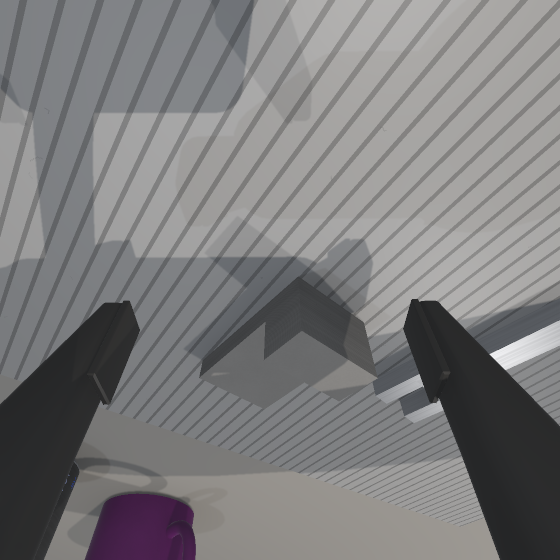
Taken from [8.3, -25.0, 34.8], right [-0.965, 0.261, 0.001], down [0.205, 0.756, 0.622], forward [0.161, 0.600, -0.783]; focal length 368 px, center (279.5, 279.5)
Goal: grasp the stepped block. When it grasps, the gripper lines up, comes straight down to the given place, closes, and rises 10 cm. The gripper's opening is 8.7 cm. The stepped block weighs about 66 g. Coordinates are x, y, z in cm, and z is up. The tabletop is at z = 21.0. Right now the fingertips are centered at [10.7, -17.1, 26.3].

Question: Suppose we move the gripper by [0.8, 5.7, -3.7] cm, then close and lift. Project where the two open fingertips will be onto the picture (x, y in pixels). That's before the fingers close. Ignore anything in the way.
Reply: [201, 345] and [376, 344]

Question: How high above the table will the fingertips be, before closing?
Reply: 1.5 cm

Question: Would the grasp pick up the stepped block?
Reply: Yes.

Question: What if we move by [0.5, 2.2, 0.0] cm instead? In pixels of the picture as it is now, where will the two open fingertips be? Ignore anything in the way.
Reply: [154, 360] and [396, 358]

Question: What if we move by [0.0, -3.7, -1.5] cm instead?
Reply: [89, 192] and [385, 189]

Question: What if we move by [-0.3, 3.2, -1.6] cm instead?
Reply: [193, 341] and [407, 340]
